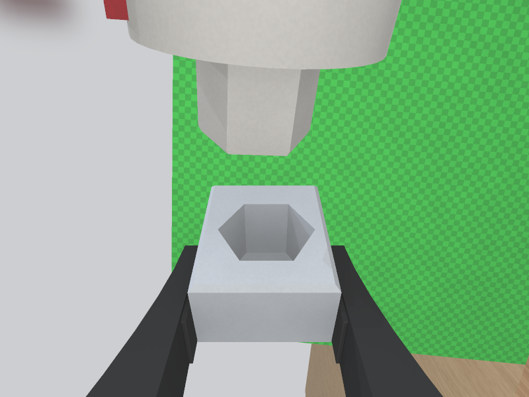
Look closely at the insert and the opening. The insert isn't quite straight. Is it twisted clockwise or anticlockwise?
anticlockwise
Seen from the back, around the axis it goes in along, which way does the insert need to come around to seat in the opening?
Clockwise
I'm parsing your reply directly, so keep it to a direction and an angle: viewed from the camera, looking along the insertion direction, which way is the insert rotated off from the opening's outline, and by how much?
counterclockwise 5°
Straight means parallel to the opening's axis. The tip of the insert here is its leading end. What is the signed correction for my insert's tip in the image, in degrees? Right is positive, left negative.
5°
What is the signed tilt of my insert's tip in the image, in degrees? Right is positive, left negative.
-5°
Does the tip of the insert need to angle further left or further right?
Further right
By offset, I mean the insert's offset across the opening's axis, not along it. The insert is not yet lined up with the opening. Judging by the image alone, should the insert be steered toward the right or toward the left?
Toward the right
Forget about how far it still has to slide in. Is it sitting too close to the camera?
No
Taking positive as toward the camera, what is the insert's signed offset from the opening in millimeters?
-5.3 mm
